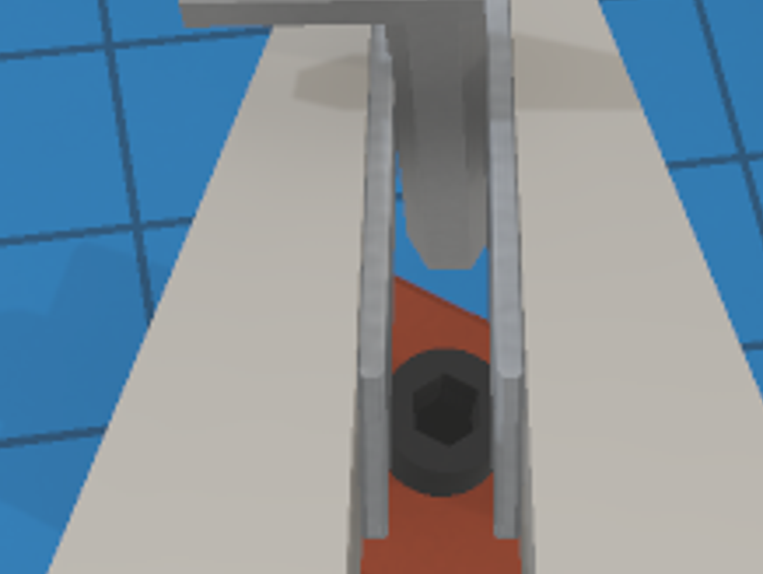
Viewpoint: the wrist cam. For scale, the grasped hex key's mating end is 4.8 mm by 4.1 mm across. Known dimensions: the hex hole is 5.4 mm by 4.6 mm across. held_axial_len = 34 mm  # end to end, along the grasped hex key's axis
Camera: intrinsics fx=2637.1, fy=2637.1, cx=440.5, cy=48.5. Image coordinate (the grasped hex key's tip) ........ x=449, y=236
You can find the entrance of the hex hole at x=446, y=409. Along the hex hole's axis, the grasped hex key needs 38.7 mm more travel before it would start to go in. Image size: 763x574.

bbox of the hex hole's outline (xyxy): [412, 375, 480, 444]
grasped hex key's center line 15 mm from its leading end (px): x=442, y=126
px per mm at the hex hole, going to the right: 14.3
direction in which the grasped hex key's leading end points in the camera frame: [0.03, 0.44, 0.90]
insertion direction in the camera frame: [-0.08, 0.44, 0.90]
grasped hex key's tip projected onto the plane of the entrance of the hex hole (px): x=404, y=444
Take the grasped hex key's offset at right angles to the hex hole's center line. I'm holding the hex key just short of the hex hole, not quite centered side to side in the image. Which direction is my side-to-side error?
Leftward.
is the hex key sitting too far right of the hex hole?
no
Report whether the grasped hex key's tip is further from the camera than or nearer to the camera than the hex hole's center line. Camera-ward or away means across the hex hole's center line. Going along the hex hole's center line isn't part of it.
nearer
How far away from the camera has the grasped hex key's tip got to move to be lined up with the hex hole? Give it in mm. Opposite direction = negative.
+3.2
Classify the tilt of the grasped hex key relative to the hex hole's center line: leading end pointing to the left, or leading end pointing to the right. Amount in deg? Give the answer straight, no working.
6° right
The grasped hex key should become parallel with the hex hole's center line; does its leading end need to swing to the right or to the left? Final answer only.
left
